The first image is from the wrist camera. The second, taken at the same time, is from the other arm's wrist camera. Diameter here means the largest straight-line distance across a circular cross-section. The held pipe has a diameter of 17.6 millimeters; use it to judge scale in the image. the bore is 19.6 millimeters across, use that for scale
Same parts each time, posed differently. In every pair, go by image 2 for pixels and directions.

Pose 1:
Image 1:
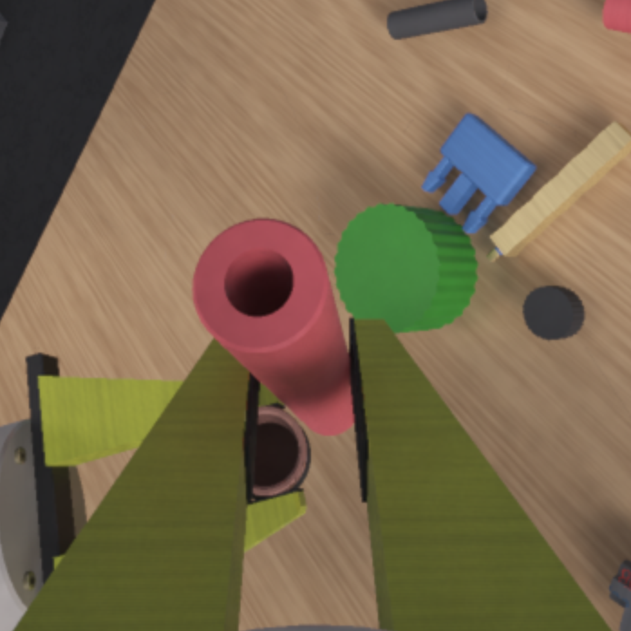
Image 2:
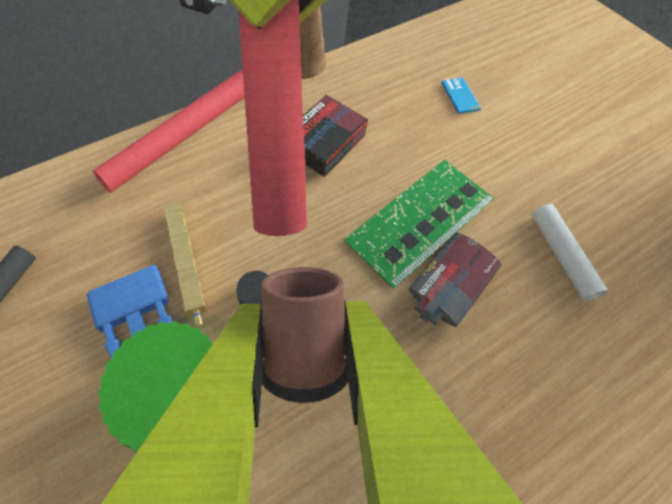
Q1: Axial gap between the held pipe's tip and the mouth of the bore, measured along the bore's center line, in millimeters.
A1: 10.9 mm

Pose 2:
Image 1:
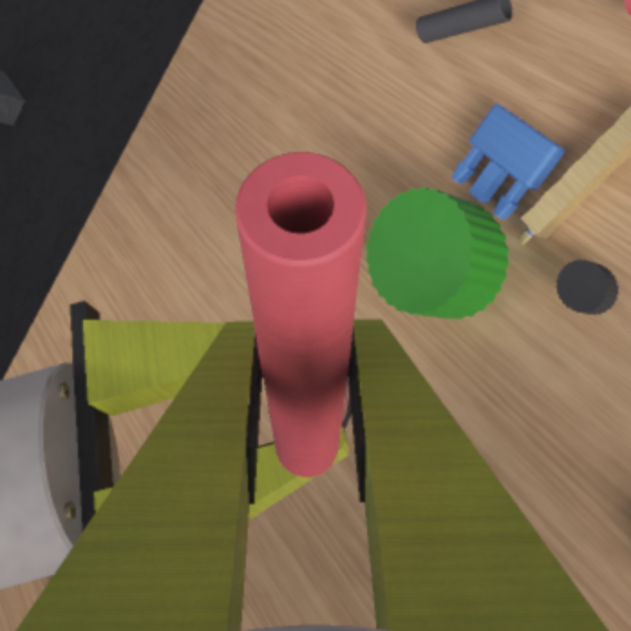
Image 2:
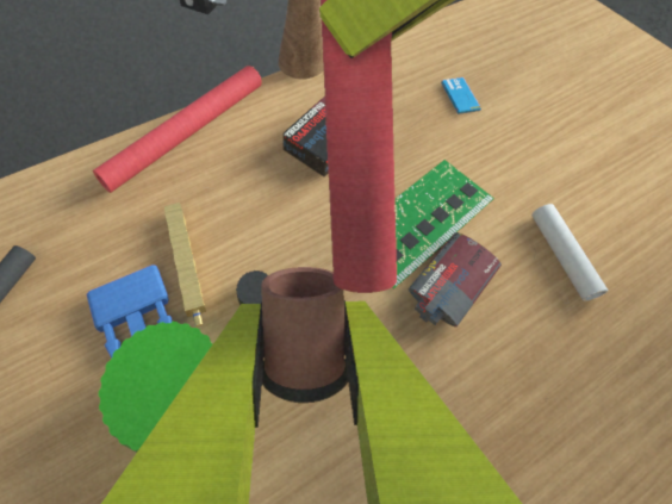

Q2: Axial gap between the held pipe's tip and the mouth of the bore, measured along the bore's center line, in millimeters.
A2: 2.2 mm

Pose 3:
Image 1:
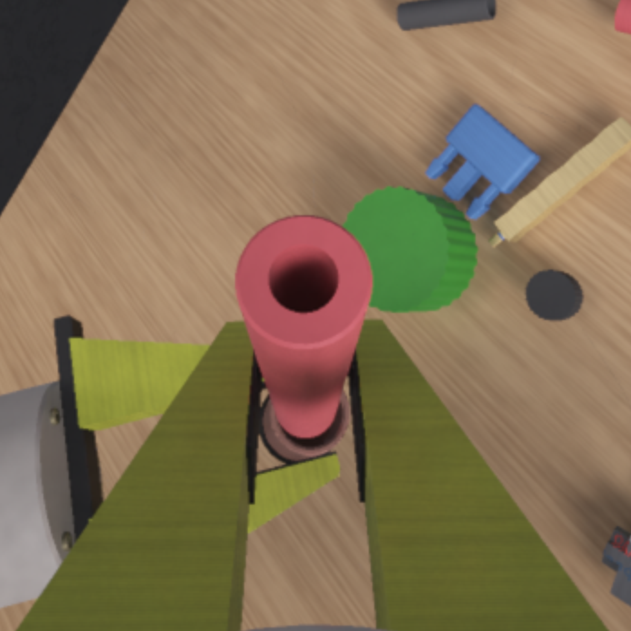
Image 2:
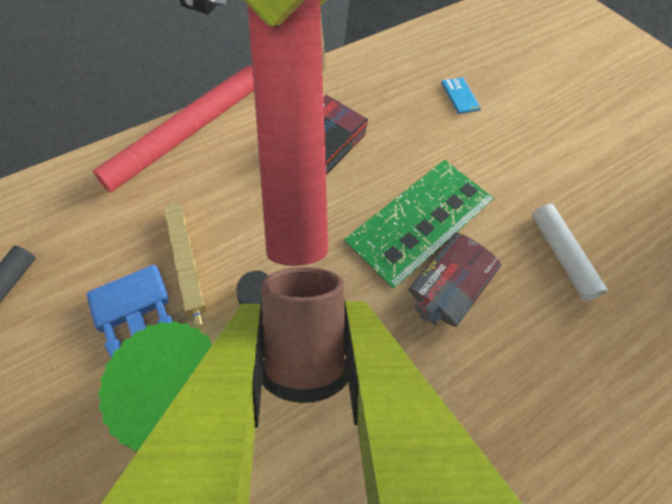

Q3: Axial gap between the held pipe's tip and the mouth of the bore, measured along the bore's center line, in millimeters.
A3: 10.3 mm
